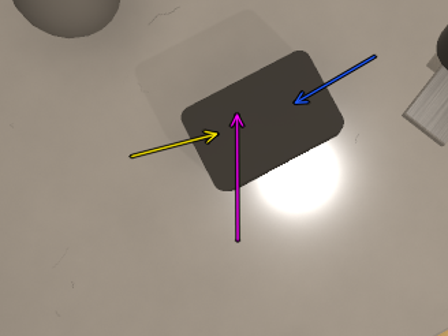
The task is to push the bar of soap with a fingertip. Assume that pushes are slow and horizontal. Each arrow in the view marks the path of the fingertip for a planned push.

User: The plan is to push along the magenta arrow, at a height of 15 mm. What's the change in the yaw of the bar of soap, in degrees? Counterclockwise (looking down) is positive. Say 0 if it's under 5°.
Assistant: -46
